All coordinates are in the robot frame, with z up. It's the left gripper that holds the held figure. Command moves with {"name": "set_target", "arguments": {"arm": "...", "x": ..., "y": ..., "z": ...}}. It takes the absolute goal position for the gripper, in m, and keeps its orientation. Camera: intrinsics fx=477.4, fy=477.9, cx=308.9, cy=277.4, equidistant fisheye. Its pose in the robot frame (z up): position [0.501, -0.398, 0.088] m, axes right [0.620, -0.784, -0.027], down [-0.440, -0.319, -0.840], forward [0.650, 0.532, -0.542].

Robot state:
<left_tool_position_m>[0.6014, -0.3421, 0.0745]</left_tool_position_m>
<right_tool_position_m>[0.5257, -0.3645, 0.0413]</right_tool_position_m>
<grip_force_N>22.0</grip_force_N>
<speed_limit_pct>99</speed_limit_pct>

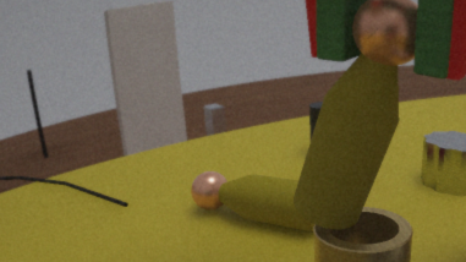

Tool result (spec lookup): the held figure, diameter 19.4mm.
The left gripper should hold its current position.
{"name": "set_target", "arguments": {"arm": "left", "x": 0.6014, "y": -0.3421, "z": 0.0745}}

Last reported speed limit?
99%

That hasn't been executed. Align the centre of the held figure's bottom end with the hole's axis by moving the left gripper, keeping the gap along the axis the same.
{"name": "set_target", "arguments": {"arm": "left", "x": 0.6033, "y": -0.3536, "z": 0.0745}}
